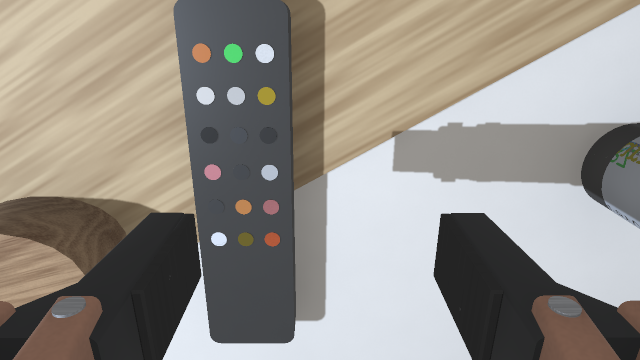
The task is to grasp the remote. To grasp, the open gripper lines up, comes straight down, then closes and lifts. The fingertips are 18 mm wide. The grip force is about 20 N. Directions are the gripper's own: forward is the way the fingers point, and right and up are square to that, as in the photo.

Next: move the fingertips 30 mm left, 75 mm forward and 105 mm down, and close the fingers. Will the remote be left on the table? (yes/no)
yes

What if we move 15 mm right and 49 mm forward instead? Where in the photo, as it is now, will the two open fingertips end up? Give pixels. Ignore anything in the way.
(277, 177) and (441, 178)

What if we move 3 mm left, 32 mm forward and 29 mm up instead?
(208, 107) and (409, 107)

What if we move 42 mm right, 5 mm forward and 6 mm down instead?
(359, 254) and (582, 254)
